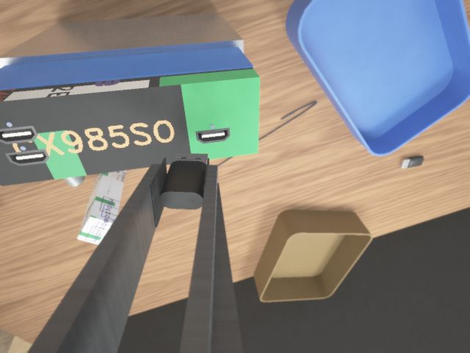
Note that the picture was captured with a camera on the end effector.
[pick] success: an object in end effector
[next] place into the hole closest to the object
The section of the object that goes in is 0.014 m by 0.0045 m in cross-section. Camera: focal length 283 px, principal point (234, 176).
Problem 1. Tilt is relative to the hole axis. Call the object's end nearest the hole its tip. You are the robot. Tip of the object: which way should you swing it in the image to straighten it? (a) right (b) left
b
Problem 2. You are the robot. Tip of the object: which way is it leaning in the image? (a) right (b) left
a
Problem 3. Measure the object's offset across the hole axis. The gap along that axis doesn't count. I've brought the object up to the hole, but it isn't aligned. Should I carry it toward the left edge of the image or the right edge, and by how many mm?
The right edge, 11 mm
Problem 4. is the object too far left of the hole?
yes
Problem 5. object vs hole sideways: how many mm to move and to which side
11 mm, right
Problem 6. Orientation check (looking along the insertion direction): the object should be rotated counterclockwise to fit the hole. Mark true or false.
True
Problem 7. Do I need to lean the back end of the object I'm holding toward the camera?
No.
